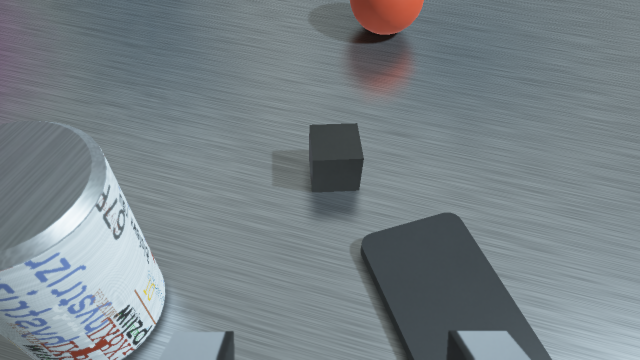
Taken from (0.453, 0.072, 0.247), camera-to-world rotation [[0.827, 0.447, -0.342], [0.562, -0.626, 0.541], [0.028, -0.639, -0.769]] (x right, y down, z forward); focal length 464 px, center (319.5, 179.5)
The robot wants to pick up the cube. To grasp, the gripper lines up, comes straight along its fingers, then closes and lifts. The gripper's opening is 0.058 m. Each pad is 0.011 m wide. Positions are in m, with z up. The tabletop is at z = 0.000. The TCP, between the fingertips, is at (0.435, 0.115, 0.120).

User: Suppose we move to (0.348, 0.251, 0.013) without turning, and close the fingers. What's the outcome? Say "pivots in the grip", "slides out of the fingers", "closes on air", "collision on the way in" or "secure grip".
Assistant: secure grip

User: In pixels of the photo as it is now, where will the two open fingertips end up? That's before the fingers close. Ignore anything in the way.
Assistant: (287, 165) and (373, 165)

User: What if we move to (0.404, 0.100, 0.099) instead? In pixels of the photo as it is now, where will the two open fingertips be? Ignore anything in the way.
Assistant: (134, 353) and (319, 352)

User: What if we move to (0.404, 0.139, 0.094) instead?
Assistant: (220, 270) and (378, 270)

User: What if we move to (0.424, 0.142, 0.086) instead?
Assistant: (270, 303) and (426, 302)
